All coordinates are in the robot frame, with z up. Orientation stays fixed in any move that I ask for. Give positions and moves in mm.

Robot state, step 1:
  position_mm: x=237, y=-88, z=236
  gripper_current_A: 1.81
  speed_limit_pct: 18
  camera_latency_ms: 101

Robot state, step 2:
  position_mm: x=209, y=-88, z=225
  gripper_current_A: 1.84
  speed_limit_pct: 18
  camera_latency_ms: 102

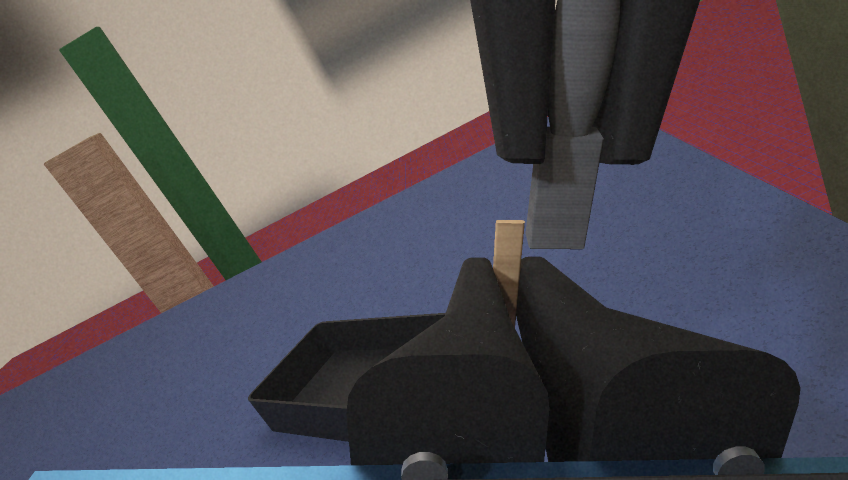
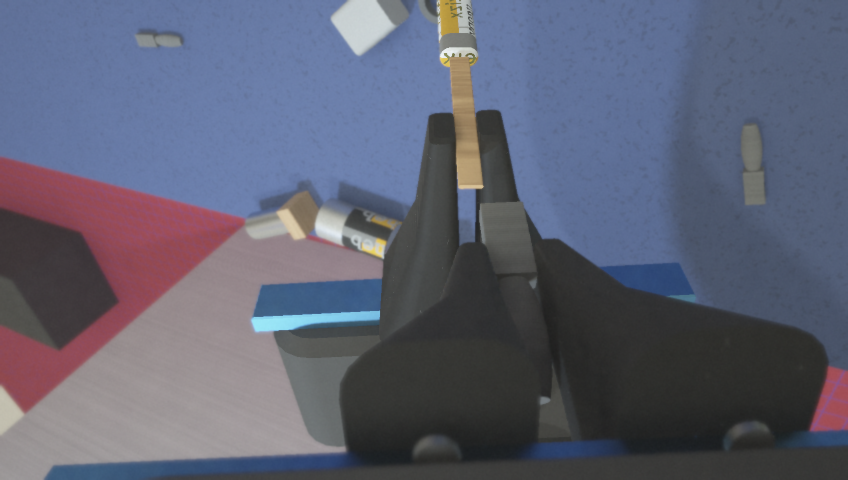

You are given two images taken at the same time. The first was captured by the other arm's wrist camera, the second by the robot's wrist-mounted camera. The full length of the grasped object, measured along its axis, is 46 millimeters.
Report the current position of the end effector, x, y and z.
x=209, y=-88, z=225
